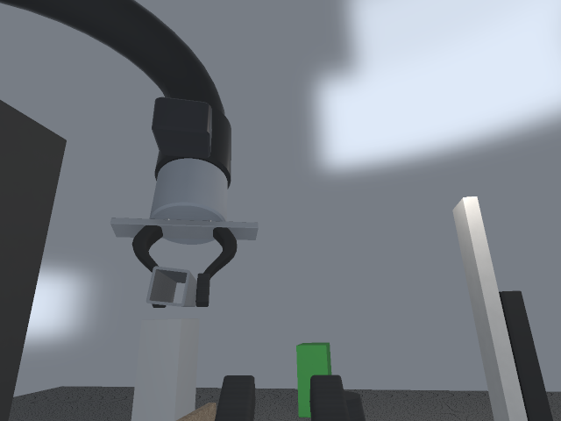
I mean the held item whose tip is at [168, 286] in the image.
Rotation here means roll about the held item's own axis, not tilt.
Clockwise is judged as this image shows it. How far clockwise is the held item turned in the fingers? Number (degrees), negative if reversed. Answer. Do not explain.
7

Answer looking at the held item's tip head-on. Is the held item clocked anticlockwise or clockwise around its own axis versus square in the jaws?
clockwise

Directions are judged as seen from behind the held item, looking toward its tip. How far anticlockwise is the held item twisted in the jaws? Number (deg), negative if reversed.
7

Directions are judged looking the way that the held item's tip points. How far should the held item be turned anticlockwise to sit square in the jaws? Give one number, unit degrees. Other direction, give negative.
-7
